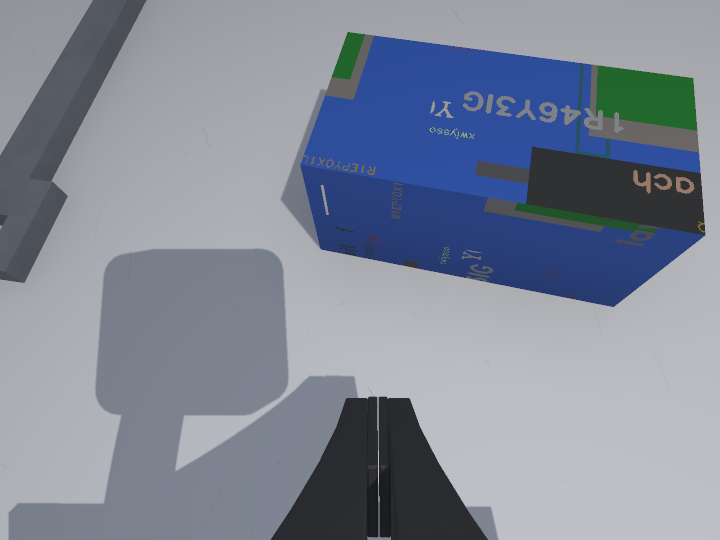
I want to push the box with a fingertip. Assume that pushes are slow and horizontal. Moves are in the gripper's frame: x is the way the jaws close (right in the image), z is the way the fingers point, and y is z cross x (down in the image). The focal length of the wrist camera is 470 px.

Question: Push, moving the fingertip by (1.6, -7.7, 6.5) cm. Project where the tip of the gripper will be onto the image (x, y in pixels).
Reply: (421, 115)

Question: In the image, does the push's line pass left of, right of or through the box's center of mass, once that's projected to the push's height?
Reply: Left of it

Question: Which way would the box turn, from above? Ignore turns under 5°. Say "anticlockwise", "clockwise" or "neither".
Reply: clockwise

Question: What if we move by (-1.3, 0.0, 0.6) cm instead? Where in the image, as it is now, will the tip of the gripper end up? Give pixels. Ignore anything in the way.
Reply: (327, 411)

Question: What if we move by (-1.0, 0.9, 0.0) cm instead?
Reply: (339, 458)

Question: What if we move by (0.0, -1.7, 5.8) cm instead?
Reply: (376, 289)
